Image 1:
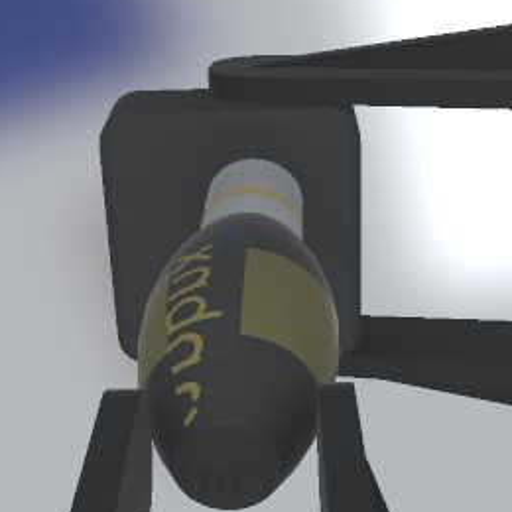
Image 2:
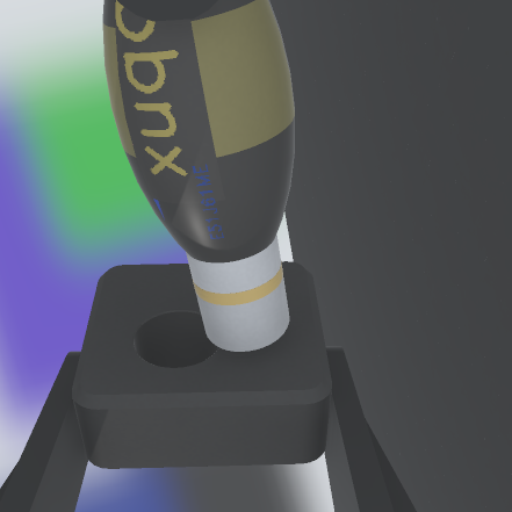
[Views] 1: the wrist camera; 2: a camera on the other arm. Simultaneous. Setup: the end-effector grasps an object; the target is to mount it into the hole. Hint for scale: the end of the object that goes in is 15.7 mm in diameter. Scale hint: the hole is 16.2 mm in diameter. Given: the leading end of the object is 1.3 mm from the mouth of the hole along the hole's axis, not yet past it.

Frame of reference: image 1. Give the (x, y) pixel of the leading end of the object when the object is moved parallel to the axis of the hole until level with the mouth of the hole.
(255, 197)
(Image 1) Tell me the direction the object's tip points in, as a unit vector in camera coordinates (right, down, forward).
[0.02, -0.55, 0.83]
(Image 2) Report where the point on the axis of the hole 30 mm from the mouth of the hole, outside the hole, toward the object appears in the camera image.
(164, 189)
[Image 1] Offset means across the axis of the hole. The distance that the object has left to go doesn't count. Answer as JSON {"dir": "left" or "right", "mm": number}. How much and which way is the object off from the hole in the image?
{"dir": "left", "mm": 1.9}
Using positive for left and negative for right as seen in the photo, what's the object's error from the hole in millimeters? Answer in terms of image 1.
+1.9 mm
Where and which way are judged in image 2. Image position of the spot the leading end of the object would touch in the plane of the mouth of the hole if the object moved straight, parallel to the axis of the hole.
(248, 331)
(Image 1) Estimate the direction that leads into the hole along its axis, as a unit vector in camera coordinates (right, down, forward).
[-0.02, -0.42, 0.91]
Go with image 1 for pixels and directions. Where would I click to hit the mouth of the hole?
(265, 270)
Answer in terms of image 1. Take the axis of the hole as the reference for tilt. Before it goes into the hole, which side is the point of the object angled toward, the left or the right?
It's angled toward the right.
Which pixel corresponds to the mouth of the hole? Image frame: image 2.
(177, 337)
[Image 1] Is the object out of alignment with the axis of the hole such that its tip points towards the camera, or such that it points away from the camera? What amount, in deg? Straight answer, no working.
towards, 8.9 degrees
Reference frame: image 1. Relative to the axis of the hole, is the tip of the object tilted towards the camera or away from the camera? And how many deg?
towards, 8.9 degrees
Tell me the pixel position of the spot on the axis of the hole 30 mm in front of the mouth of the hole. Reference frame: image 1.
(264, 348)
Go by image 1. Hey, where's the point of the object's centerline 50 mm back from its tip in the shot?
(235, 383)
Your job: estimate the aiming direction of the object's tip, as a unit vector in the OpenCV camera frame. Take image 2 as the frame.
[0.16, 0.79, 0.60]
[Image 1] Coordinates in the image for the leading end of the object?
(255, 200)
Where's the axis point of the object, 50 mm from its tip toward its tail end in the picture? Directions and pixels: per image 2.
(191, 44)
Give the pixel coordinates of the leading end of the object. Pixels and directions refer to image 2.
(247, 326)
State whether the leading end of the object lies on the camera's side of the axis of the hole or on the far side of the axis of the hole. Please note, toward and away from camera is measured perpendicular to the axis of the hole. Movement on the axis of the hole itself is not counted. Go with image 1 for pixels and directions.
camera's side
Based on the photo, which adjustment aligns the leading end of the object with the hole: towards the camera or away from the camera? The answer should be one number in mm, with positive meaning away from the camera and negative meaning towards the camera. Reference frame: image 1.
12.9
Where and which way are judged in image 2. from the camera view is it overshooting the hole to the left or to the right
to the right
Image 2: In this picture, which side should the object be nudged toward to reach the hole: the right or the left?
It should be nudged toward the left.
